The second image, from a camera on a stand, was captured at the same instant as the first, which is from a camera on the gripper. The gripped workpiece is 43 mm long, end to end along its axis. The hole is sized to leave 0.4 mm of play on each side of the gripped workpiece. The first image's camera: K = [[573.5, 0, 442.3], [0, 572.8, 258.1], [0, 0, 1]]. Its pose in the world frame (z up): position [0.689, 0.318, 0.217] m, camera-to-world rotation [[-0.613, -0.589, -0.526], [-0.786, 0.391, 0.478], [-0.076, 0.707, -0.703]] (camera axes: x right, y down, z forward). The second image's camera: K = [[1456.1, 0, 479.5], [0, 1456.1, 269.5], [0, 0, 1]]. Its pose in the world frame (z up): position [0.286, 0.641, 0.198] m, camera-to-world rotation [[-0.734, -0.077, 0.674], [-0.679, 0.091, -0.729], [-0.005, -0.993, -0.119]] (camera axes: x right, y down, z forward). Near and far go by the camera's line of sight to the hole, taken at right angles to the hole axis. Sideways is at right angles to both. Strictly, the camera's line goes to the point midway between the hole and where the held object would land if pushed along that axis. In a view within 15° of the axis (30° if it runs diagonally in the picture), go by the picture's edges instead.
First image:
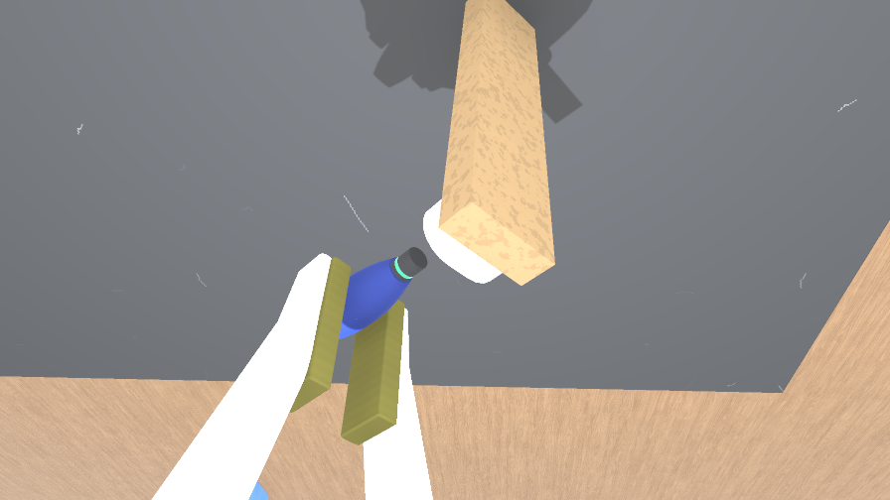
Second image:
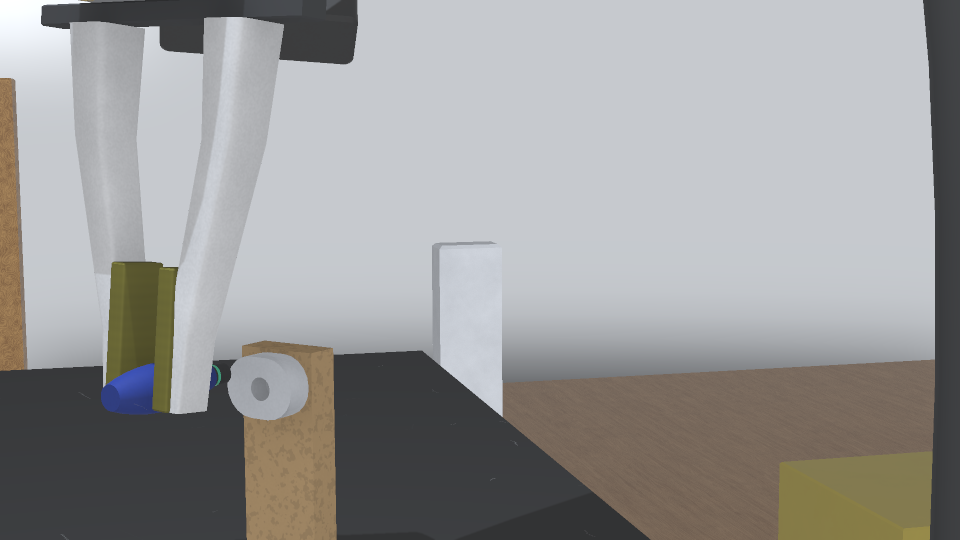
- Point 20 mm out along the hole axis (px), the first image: [411, 283]
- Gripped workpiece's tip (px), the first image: [418, 257]
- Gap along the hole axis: 6.5 mm
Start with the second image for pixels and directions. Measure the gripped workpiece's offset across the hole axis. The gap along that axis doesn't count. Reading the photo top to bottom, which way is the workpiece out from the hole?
Toward the top
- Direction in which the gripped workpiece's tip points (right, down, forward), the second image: [0.55, -0.10, 0.83]
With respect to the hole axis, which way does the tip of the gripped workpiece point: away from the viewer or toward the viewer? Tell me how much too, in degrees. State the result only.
2° toward
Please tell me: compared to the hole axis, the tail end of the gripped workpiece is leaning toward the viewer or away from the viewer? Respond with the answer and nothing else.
Away
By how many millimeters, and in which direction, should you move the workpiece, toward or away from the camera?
6.1 mm toward the camera
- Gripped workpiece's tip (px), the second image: [223, 372]
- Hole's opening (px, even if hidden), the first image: [461, 245]
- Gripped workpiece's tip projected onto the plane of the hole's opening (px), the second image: [239, 369]
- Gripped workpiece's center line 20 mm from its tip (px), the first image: [368, 294]
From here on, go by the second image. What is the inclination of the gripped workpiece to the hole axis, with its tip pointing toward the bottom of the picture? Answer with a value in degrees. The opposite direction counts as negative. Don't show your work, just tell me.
1
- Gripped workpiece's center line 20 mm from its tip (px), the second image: [173, 384]
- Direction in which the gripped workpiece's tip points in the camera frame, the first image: [0.68, -0.48, -0.55]
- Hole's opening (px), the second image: [260, 389]
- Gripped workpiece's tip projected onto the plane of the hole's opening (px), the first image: [436, 243]
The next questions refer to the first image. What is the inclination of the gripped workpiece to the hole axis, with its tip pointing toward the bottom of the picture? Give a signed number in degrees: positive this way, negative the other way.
1
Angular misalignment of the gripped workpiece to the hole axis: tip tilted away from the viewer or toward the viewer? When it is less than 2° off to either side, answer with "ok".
ok
